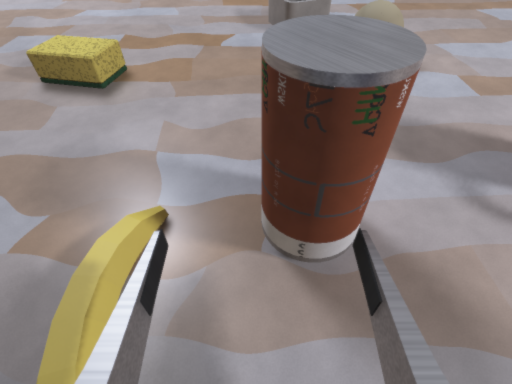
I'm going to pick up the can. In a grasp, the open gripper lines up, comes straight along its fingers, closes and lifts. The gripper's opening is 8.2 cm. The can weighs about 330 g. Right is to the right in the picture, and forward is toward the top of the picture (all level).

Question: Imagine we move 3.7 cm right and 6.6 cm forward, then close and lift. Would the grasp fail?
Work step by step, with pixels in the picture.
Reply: Open fingertips: (252, 144) and (393, 143)
Their height above the table: 6.1 cm
Way in: clear.
The fingers overlap it by 4.3 cm from their tips.
Width at the pads: 6.5 cm
Once gripped, the pads press on it head-on.
Weight: about 330 g
Center of mass: (320, 154)
The pads can hold that.
Answer: No.

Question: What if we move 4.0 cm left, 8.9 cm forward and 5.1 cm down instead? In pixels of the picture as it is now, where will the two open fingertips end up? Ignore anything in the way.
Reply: (153, 181) and (260, 180)

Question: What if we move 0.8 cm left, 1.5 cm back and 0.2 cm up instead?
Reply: (136, 266) and (345, 265)
